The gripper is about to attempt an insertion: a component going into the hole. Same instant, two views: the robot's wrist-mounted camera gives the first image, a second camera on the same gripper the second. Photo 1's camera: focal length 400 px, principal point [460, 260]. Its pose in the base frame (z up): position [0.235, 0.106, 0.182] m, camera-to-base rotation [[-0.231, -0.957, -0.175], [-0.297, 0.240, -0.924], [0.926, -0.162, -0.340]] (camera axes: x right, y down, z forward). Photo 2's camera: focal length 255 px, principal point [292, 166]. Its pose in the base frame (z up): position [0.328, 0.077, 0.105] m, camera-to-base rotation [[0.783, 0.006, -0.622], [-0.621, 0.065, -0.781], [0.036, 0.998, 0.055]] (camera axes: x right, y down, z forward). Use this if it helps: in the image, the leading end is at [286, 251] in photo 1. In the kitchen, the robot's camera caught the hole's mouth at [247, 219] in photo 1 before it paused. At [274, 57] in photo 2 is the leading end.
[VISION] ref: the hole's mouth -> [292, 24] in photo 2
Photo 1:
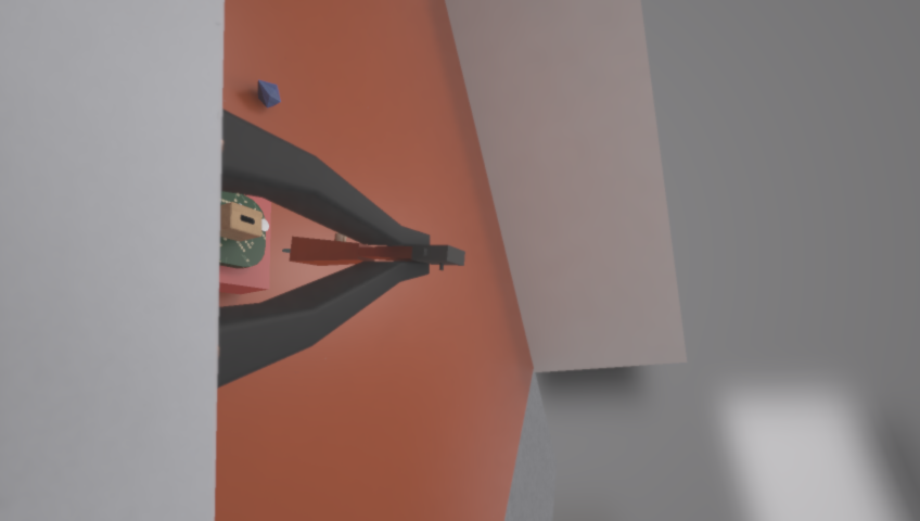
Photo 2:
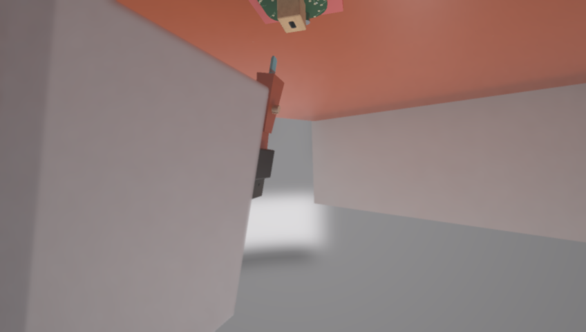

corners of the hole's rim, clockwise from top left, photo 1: [240, 214], [254, 219], [254, 224], [240, 220]
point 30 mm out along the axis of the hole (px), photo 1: [301, 205]
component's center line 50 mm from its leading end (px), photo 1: [378, 253]
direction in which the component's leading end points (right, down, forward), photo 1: [-0.91, -0.03, 0.40]
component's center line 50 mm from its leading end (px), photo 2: [261, 141]
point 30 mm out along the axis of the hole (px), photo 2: [294, 82]
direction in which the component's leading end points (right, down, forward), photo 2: [0.16, -0.98, -0.07]
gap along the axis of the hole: 11.2 mm
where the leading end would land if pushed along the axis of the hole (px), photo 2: [273, 37]
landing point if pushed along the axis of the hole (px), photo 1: [267, 255]
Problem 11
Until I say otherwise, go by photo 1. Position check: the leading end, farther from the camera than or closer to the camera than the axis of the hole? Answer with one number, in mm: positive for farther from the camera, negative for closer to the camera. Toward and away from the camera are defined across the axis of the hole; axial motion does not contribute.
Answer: 4.4
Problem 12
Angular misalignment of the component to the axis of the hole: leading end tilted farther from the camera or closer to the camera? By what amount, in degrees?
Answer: farther, 6.3 deg
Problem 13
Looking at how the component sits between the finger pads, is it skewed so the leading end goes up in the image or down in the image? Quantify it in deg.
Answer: 0.0 deg
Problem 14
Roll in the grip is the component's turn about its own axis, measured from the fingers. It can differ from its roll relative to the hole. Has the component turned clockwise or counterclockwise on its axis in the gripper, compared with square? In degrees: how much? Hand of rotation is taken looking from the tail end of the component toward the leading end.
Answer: clockwise, 7.2 deg
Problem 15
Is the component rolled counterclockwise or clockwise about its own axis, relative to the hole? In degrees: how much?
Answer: counterclockwise, 3.0 deg
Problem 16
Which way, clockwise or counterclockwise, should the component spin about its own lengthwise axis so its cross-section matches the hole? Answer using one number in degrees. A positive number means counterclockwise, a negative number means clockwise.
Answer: -3.0
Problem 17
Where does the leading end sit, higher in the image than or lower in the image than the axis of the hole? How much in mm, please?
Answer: lower, 17.5 mm
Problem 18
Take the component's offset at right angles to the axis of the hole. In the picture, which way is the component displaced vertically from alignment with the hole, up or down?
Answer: Down
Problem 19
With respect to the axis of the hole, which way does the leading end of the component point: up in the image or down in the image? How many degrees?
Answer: up, 9.7 deg
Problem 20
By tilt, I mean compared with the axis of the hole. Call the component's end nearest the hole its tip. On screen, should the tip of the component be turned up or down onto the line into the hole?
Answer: down
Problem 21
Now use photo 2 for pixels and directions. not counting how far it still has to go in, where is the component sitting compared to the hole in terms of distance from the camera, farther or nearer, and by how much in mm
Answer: farther, 14.5 mm
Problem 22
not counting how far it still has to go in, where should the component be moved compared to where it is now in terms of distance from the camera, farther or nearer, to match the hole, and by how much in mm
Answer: nearer, 14.5 mm
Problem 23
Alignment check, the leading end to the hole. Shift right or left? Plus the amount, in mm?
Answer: right, 10.7 mm
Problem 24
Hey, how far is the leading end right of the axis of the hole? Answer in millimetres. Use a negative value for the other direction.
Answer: -10.7
